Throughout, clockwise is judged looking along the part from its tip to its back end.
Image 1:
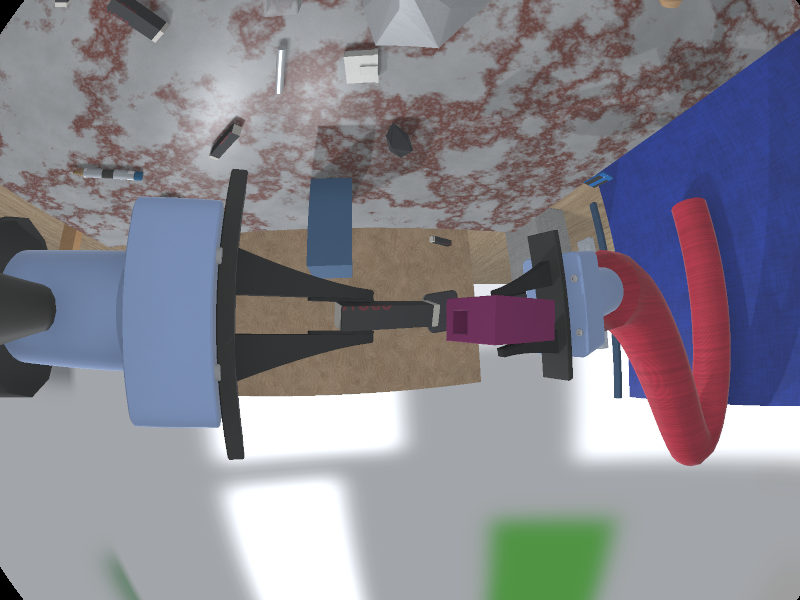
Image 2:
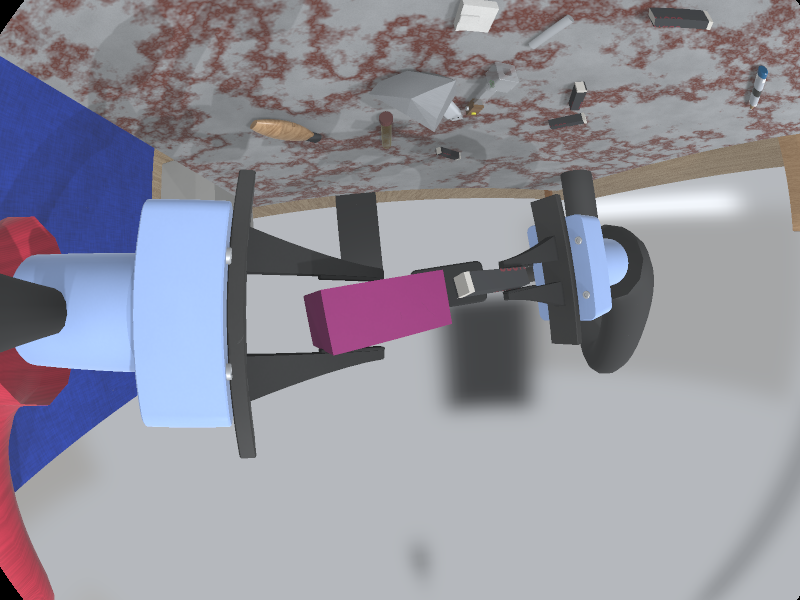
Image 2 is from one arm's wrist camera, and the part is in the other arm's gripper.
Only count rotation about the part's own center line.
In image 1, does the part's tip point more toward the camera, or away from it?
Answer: Away
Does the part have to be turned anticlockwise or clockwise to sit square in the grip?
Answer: Clockwise
